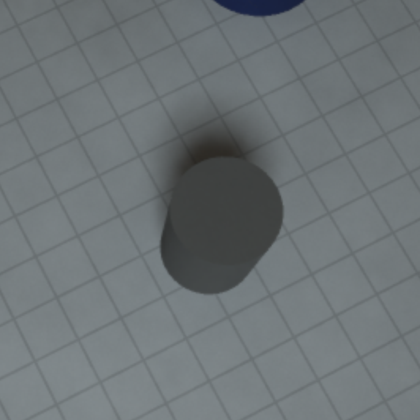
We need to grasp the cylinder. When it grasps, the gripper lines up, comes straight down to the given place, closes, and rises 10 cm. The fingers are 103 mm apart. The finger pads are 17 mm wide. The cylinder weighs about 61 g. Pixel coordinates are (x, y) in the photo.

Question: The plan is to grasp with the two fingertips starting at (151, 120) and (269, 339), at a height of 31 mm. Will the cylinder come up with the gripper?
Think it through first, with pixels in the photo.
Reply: Way in: clear.
The fingers overlap it by 14 mm from their tips.
Width at the pads: 42 mm
Once gripped, the pads press on it head-on.
Weight: about 61 g
Center of mass: (216, 230), 4 mm horizontally from the middle of where it's gripped
The pads can hold that.
Answer: Yes.
